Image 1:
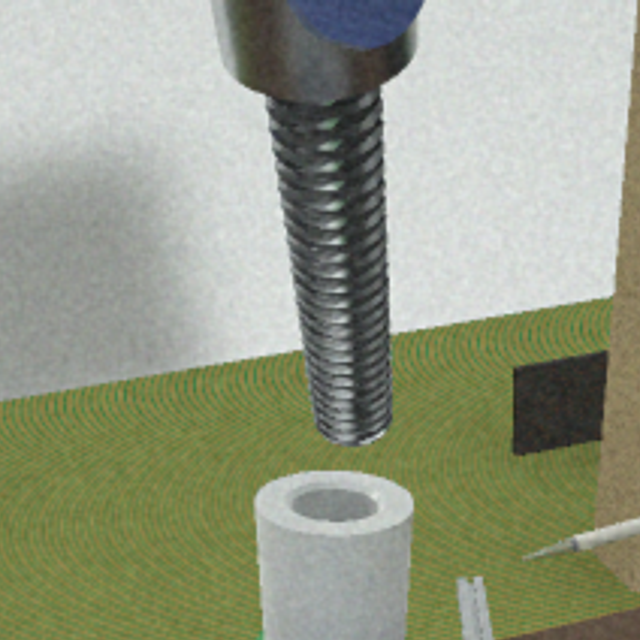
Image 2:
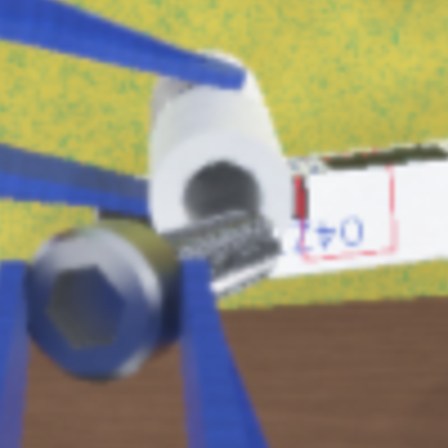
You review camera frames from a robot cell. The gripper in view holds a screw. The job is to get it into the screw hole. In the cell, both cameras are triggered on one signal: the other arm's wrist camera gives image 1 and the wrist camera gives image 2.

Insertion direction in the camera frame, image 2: [-0.03, -0.41, 0.91]
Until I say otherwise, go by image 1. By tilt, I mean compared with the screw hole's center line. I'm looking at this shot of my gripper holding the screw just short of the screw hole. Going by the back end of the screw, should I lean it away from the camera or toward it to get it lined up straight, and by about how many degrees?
Away from the camera, 27°
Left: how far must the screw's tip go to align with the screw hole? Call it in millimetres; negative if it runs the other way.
2.8
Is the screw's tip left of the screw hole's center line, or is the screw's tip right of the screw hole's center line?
Right
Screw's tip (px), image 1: (353, 418)
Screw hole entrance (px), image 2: (222, 201)
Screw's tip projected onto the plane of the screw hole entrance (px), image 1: (352, 489)
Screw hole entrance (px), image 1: (334, 500)
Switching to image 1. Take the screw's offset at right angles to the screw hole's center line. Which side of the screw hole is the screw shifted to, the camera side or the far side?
The far side, 4.3 mm.
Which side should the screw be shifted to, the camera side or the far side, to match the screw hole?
The camera side, 4.3 mm.
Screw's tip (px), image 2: (247, 245)
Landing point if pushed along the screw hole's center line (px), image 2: (242, 223)
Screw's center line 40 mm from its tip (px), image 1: (325, 114)
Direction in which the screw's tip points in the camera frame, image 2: [0.39, -0.19, 0.90]
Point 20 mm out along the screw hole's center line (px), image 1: (334, 359)
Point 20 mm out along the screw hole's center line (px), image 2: (229, 244)
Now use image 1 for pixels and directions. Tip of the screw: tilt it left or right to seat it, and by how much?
Left by 5°
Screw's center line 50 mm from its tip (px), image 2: (105, 299)
